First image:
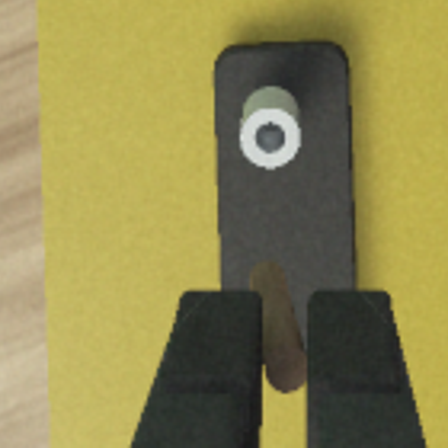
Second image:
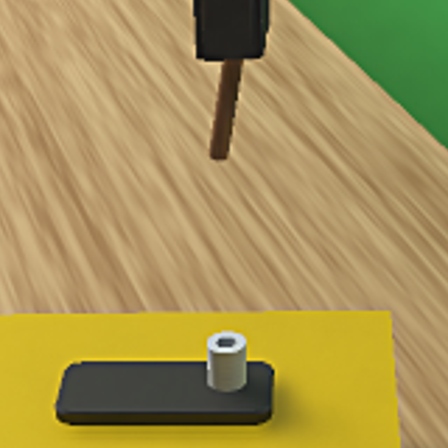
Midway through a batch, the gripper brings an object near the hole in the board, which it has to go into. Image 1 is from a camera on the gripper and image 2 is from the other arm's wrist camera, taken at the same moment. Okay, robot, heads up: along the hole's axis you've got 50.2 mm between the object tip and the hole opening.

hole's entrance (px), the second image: [226, 342]
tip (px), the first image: [266, 279]
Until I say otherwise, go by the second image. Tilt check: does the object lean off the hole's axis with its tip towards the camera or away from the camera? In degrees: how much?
away, 5 degrees
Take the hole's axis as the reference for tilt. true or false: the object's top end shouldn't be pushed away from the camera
false
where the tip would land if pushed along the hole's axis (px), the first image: [271, 140]
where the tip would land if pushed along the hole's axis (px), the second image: [224, 342]
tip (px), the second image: [218, 156]
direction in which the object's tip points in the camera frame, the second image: [-0.08, 0.68, 0.73]
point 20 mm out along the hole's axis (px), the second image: [224, 272]
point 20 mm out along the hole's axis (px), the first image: [268, 184]
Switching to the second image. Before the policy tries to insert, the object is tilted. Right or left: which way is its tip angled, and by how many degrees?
Left, 10 degrees
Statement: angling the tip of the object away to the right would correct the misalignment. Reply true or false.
true
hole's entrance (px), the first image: [270, 137]
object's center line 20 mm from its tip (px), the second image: [230, 74]
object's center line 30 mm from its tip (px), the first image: [284, 358]
